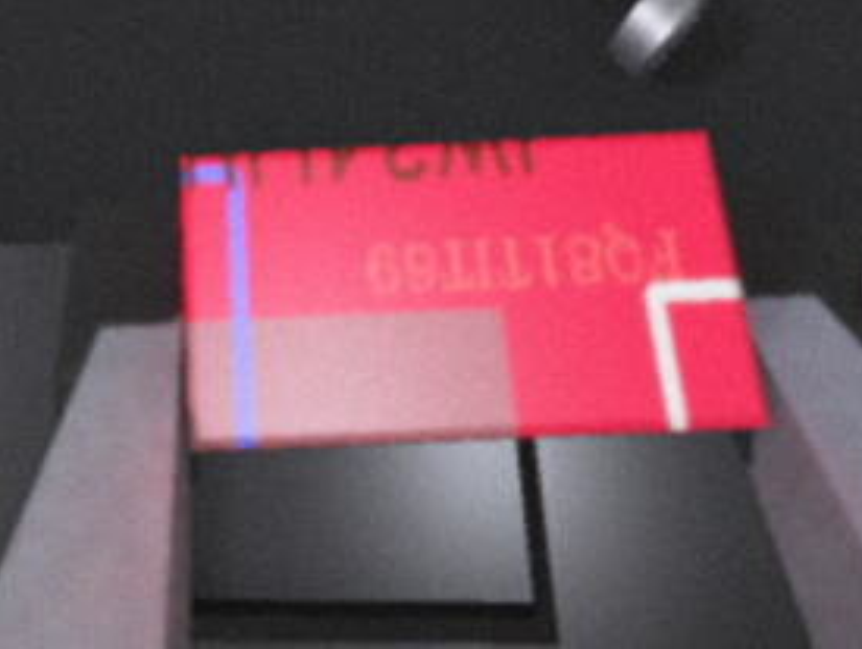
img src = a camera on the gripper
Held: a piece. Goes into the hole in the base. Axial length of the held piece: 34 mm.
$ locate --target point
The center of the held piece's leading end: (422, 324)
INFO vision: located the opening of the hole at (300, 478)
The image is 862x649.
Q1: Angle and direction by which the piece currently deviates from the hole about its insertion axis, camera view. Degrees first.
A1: 1.6° counterclockwise
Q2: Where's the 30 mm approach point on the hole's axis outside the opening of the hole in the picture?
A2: (253, 489)
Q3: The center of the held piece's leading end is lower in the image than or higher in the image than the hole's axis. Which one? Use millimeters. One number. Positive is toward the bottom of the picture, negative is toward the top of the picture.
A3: -10.4
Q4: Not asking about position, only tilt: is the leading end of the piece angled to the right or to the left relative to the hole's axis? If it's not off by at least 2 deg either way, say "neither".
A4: left
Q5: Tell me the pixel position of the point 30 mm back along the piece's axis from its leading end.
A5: (454, 289)
